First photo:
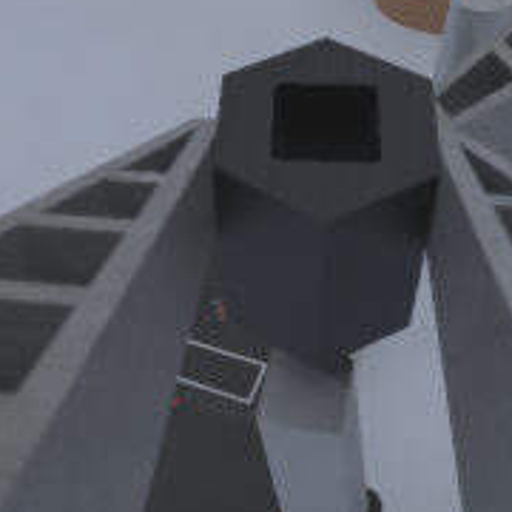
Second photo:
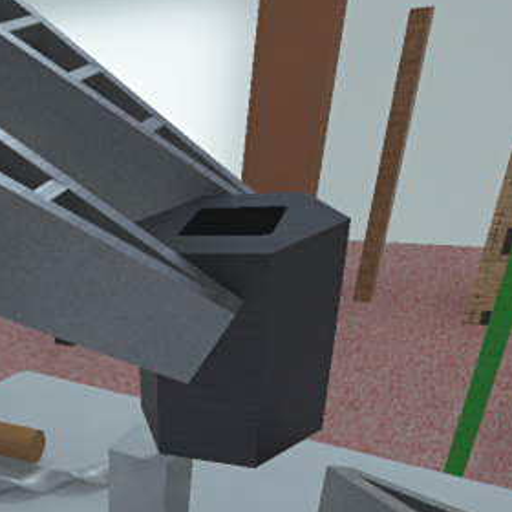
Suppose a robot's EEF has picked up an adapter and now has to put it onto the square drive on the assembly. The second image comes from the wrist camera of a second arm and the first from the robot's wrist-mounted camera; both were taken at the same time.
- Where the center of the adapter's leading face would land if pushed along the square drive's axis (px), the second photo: (221, 461)
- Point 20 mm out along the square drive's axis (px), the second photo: (156, 346)
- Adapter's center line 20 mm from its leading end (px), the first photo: (321, 196)
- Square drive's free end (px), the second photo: (151, 442)
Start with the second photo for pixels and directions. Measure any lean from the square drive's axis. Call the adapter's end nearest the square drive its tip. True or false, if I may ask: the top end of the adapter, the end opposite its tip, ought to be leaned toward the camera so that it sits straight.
False
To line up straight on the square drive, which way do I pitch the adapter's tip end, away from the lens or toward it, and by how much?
Toward the lens, 6°
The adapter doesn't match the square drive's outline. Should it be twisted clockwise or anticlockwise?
clockwise
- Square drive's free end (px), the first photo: (305, 389)
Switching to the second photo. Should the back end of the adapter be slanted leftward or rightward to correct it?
It should be slanted rightward.
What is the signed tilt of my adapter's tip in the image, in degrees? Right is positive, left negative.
4°
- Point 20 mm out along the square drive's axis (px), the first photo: (291, 313)
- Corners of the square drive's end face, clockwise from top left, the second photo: (107, 448), (138, 422), (196, 437), (166, 465)
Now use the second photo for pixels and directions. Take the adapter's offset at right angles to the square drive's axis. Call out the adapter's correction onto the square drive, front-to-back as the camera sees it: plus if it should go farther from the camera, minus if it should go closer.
+5.4 mm
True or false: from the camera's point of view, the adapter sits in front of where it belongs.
True
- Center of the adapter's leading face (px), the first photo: (316, 278)
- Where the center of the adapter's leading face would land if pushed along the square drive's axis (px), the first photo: (320, 310)
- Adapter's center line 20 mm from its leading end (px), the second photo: (229, 314)
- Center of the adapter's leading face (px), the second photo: (225, 419)
